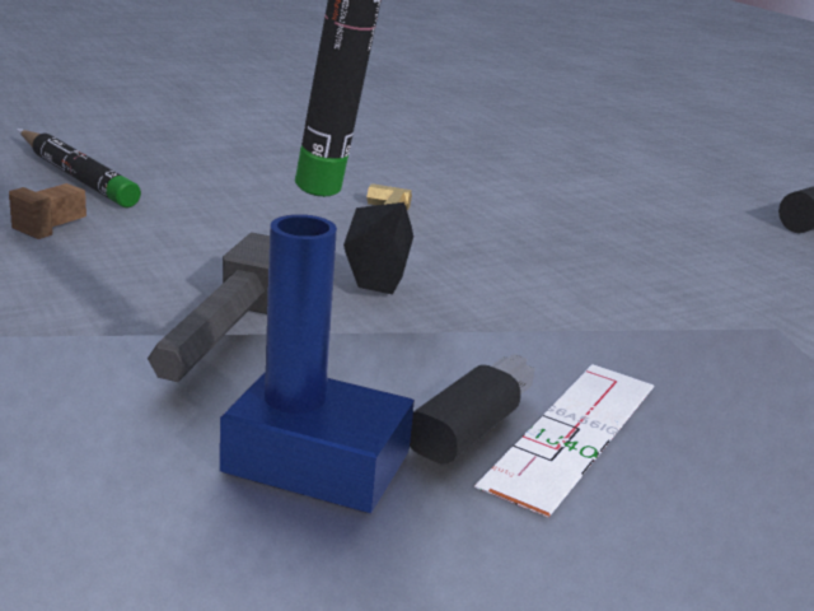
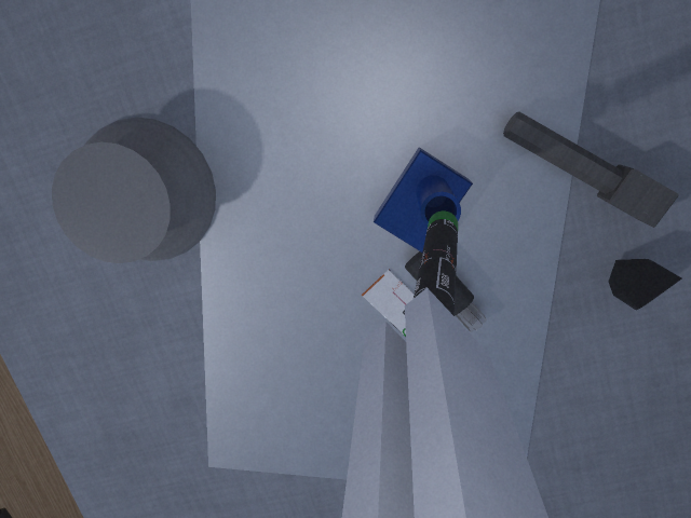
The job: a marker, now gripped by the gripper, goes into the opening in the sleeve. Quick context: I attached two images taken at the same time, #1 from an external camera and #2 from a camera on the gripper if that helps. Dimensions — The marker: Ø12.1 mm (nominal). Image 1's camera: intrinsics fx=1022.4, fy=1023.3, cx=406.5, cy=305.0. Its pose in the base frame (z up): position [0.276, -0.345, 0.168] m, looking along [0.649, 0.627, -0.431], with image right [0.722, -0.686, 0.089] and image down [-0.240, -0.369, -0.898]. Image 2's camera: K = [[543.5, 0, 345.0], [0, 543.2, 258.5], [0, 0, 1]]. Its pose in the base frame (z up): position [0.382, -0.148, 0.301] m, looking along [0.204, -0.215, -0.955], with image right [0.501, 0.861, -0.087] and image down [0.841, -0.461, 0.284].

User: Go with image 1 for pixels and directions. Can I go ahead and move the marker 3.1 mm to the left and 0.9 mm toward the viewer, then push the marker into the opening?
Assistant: No. Swing the marker's rear end 7 deg to the left and 6 deg away from the viewer, pivoting on its leading end. Then make that move, and slide it straight in.
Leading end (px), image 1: (317, 187)
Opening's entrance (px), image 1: (303, 226)
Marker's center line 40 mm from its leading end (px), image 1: (347, 35)
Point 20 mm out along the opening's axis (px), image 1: (307, 151)
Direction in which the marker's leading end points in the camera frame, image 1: [-0.22, 0.84, 0.50]
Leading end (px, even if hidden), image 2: (443, 224)
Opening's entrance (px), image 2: (440, 211)
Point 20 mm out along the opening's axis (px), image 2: (444, 221)
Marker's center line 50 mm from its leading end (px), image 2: (437, 273)
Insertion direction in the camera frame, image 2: [0.09, -0.28, 0.96]
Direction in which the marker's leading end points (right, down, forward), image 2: [0.20, -0.38, 0.90]
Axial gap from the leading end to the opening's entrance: 10.4 mm
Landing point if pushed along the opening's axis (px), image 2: (441, 218)
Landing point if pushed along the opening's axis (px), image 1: (315, 225)
